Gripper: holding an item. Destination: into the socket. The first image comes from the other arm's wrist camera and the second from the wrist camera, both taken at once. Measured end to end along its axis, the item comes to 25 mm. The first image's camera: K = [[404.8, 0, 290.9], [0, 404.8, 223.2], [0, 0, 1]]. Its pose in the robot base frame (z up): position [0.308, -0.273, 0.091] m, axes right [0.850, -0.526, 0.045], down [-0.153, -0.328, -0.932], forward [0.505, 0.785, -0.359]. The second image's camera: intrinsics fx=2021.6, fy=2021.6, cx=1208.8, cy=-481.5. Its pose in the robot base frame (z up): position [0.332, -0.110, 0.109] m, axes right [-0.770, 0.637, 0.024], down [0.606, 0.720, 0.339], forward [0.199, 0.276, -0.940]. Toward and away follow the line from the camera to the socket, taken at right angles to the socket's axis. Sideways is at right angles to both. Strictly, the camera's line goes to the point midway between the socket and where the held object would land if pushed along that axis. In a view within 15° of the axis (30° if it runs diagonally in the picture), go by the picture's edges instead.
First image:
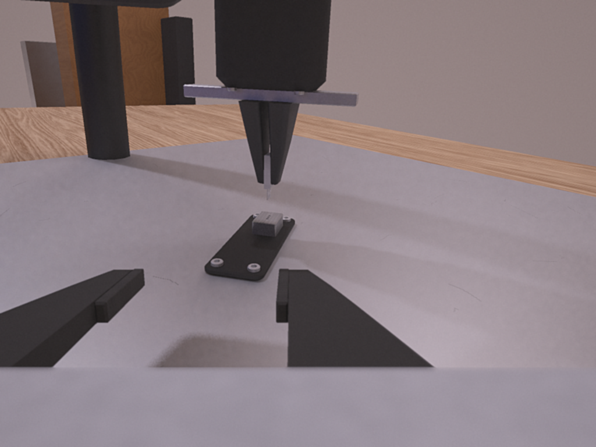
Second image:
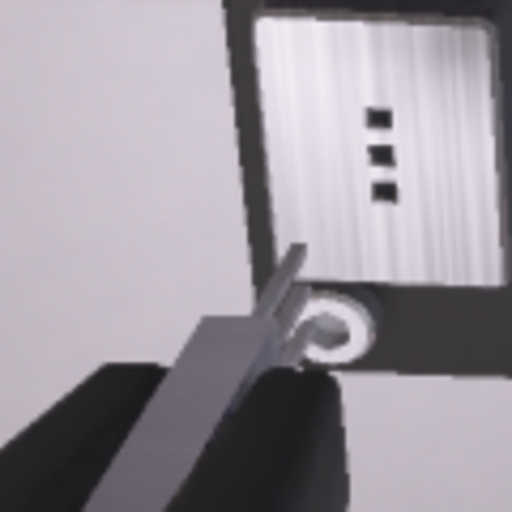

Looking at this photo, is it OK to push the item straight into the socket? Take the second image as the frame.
Yes. It's lined up and straight, so guide it straight in.
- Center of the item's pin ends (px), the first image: [268, 198]
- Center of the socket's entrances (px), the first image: [268, 217]
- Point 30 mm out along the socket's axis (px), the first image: [269, 165]
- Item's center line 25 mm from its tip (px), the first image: [269, 154]
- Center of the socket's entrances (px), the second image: [381, 156]
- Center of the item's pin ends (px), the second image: [303, 289]
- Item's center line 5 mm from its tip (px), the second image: [264, 358]
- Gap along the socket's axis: 11.3 mm
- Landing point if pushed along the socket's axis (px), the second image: [381, 152]
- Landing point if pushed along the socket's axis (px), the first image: [268, 217]
